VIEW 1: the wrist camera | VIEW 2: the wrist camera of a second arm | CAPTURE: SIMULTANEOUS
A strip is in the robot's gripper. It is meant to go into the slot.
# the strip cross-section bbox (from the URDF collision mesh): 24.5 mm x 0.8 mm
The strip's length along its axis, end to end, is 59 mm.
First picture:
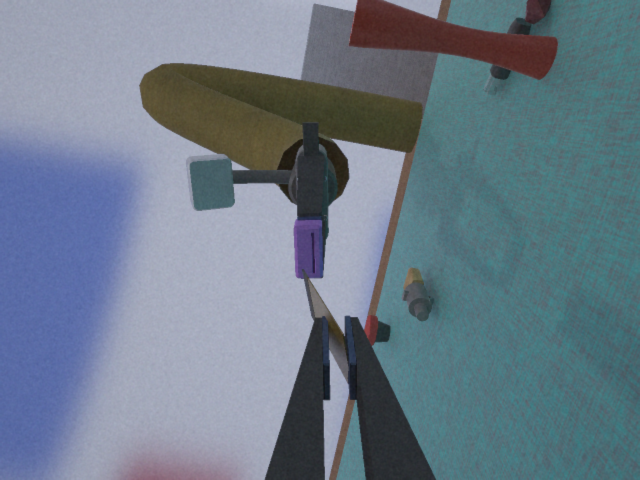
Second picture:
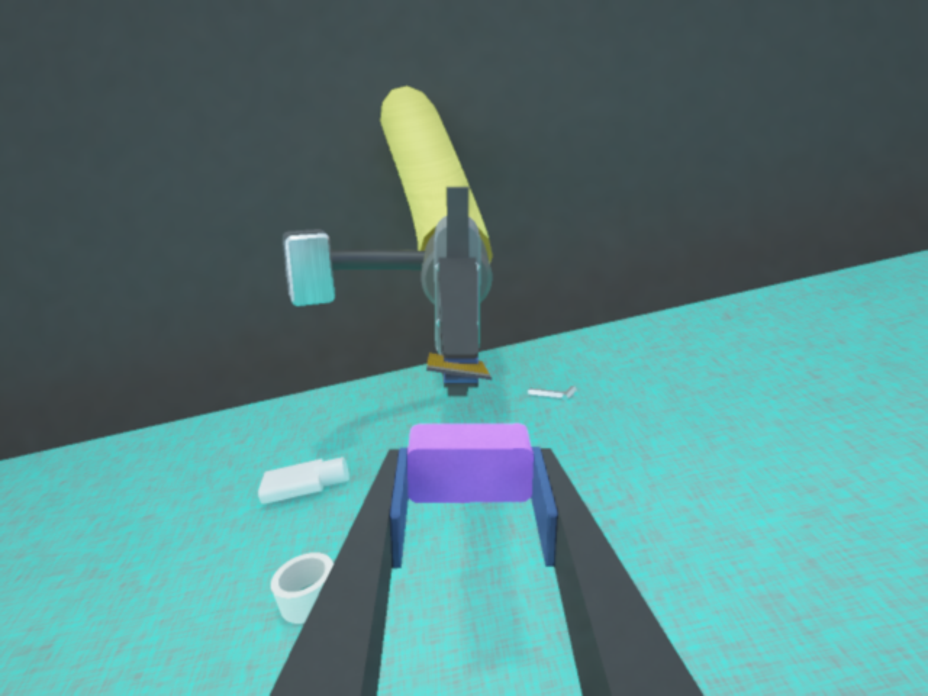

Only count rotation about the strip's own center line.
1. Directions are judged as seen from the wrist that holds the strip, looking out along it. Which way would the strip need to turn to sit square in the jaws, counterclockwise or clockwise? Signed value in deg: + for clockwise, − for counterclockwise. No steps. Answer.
+9
